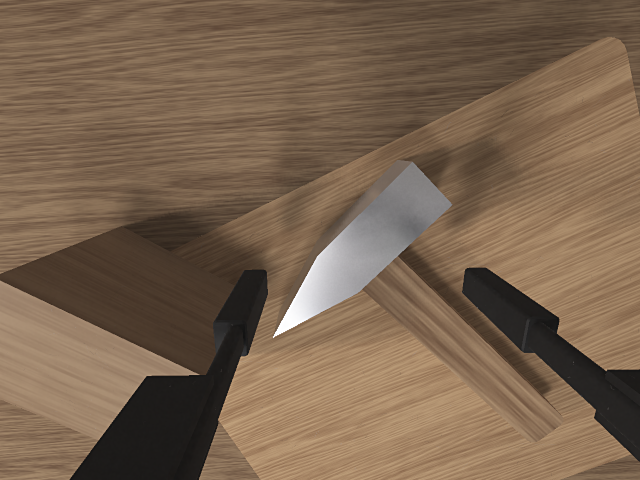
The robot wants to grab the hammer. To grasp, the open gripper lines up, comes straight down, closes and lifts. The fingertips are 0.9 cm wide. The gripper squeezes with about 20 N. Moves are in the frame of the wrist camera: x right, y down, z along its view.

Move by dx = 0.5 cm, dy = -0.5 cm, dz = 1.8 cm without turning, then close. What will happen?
The fingers miss it, and close on air.
